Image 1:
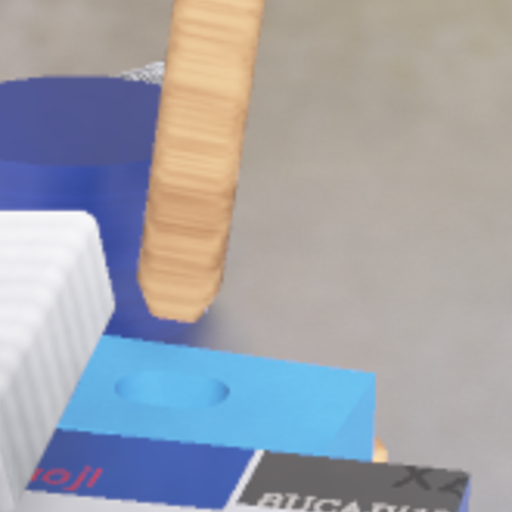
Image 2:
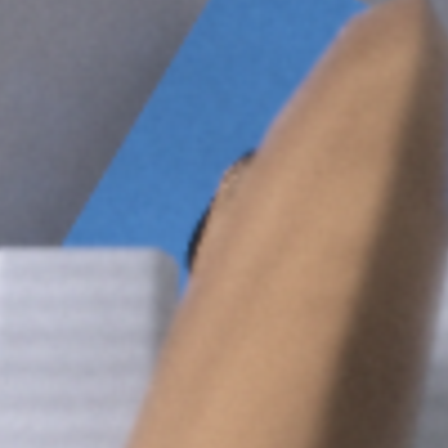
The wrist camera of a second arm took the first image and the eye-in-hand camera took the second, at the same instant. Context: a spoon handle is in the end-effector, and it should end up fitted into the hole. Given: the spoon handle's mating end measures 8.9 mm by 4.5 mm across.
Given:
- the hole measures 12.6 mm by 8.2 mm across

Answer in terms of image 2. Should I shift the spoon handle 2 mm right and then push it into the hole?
No. Swing the spoon handle's tail end 5° right and 7° up in the image, pivoting on its leading end. Roll it 12° clockwise, as seen from its tail end. Then make that move, and push it straight in.
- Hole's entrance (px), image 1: [172, 389]
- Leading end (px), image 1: [174, 314]
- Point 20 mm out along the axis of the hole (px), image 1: [170, 224]
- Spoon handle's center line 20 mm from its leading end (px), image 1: [198, 147]
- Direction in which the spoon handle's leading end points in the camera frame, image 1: [-0.25, 0.88, 0.40]
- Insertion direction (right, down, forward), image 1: [-0.11, 0.92, 0.39]
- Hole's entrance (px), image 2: [263, 231]
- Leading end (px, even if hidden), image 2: [243, 221]
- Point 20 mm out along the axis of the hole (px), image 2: [291, 212]
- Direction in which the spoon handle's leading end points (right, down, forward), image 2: [0.01, -0.09, 1.00]
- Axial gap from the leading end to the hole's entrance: 10 mm
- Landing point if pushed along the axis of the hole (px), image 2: [231, 230]
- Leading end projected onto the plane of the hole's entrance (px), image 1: [175, 398]
